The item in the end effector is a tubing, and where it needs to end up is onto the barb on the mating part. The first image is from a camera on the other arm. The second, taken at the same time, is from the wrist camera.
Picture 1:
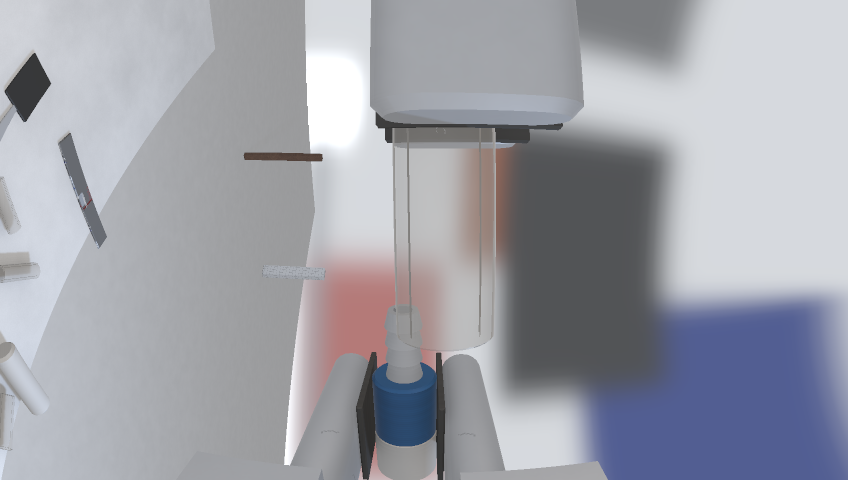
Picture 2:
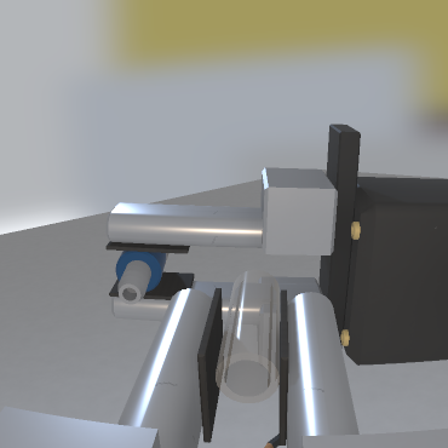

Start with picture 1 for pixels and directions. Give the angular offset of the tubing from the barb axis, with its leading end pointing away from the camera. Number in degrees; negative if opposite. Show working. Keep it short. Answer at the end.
If it were straight, the tubing would be seen about 64° from end-on
It's seen about 70° from end-on
Its rear end leans 70 - 64 = 6° farther from the camera, so its leading end points closer to the camera
Answer: -6

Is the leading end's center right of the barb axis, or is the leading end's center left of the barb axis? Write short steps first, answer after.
Leading end at (445, 334), barb at (403, 309)
Gap along the axis ≈ 10.4 mm
Pushed straight on, it lands at (443, 406)
Its miss has a component of 38.1 px right
Scale that way ≈ 6.15 px/mm
Offset = 38.1 / 6.15 = 6.2 mm
Answer: Right

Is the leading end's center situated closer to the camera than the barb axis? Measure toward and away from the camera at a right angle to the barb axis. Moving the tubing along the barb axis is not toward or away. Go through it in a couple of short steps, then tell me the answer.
Picture 1: leading end at (445, 334), barb at (403, 309)
Picture 2: leading end at (256, 290), barb at (129, 294)
Let g be the gap along the axis, d the offset away from picture 1's camera, and s the offset to the right in picture 1
s ≈ 6.2 mm
In picture 1 it looks -3.0 mm out along the axis: 0.93 g + 0.38 d - 0.02 s = -3.0
In picture 2 it looks 27.9 mm across the axis (right is positive): -0.92 d - 0.4 s = 27.9
Solving: g = 10.4 mm, d = -33.0 mm
Answer: Yes

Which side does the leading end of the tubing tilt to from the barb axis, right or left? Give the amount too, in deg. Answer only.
Right, 1 degree
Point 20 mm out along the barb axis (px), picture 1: (401, 209)
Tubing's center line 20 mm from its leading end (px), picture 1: (444, 160)
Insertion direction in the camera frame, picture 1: [0.00, 0.97, 0.23]
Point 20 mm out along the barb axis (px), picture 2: (115, 330)
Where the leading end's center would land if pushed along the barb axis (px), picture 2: (253, 273)

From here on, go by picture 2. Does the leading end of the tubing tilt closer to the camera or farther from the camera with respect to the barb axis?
Closer

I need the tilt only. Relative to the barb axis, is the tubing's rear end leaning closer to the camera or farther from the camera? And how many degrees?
Farther, 2 degrees

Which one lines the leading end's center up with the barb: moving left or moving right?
Left

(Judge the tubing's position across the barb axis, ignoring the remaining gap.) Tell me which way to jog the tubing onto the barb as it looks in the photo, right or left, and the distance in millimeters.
Left, 31.7 millimeters
